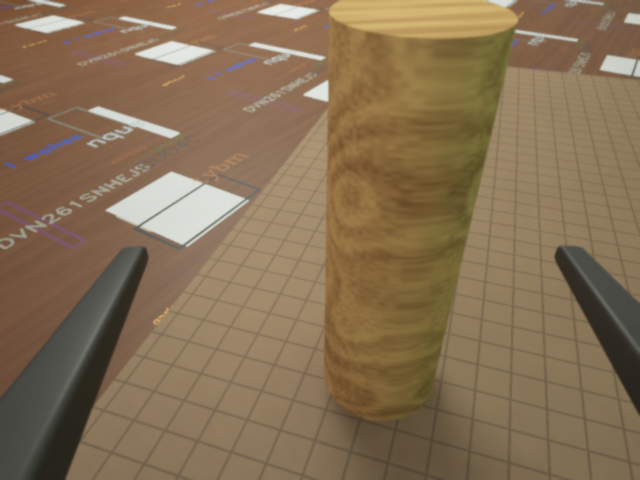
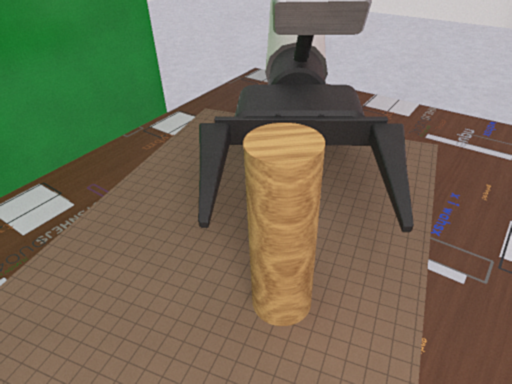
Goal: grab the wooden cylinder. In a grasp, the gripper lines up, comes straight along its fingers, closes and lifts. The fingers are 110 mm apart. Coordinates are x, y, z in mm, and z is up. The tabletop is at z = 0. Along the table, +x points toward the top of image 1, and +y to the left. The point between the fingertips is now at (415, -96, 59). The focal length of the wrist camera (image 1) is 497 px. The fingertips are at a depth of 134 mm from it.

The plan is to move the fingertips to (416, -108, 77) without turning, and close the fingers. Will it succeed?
Yes.

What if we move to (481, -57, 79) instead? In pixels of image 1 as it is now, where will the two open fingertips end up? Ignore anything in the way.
(75, 88) and (390, 88)

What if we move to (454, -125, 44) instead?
(271, 214) and (584, 214)

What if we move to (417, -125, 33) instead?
(262, 313) and (621, 311)

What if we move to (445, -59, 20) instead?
(92, 282) and (393, 282)
